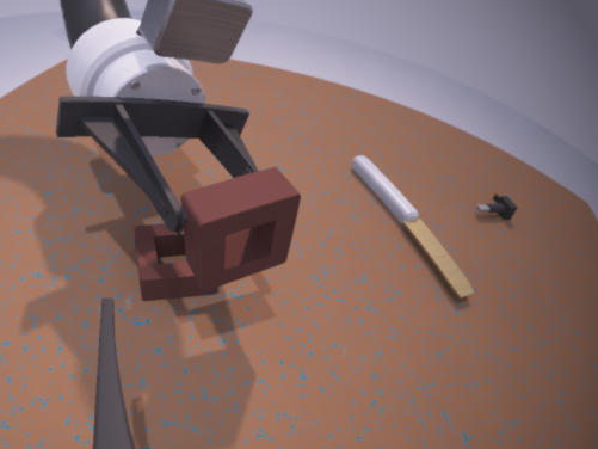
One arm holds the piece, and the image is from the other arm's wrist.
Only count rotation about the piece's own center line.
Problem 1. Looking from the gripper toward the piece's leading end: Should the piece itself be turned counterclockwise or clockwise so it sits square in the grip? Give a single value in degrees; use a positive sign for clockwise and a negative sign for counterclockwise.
-21
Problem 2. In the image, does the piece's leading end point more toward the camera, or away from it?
toward
